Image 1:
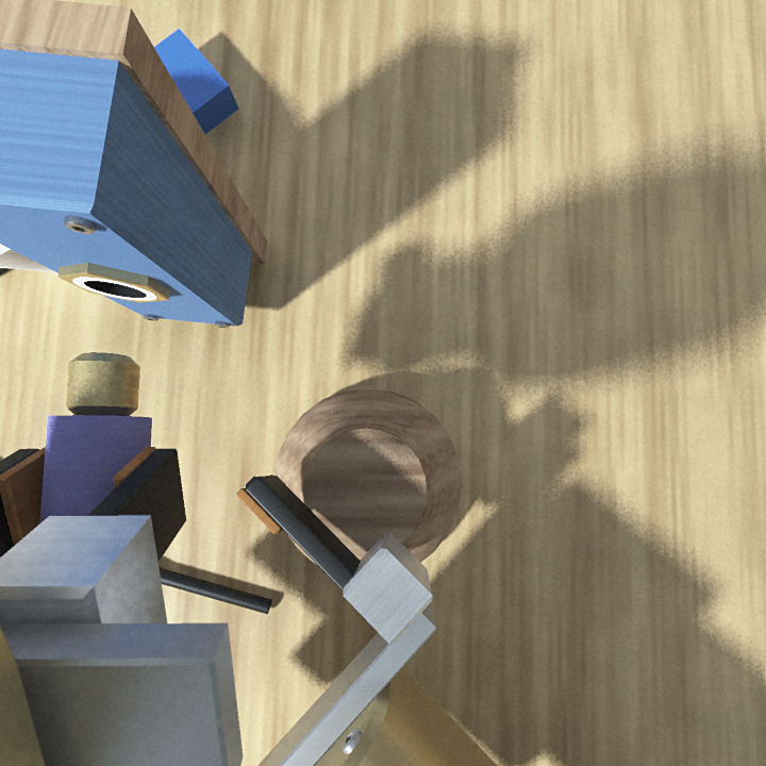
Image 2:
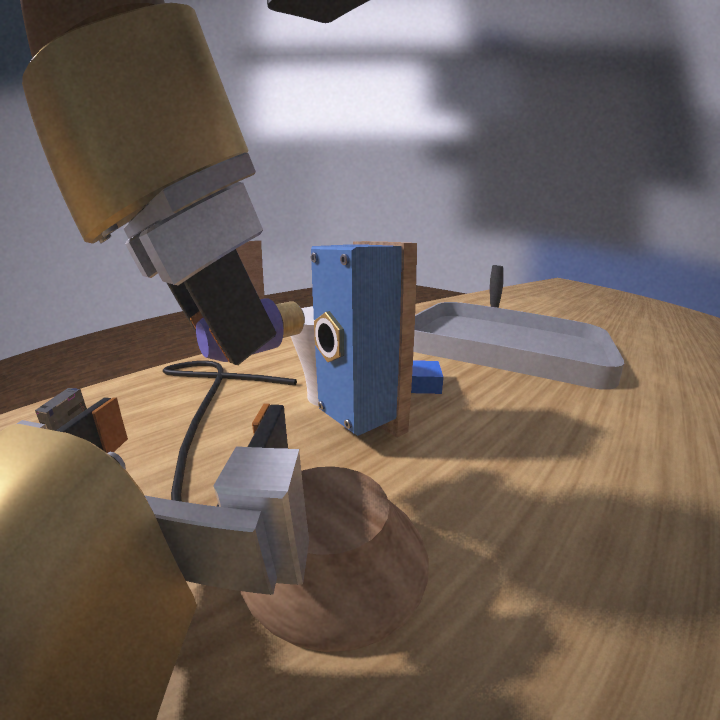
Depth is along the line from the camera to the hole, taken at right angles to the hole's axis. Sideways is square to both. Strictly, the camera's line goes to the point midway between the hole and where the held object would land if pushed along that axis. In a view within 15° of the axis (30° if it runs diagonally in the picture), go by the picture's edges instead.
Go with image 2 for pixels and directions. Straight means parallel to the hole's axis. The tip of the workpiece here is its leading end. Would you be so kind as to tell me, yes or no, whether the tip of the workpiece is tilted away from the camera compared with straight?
Yes
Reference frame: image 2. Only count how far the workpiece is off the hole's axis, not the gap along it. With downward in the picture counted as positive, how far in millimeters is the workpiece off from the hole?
-12 mm
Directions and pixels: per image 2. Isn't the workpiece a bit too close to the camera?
Yes
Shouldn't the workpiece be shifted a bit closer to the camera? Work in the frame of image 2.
No
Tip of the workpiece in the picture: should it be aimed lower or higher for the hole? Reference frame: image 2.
lower
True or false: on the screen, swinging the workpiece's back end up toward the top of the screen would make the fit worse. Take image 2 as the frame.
False
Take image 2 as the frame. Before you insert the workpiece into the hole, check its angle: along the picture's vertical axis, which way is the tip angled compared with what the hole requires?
Up
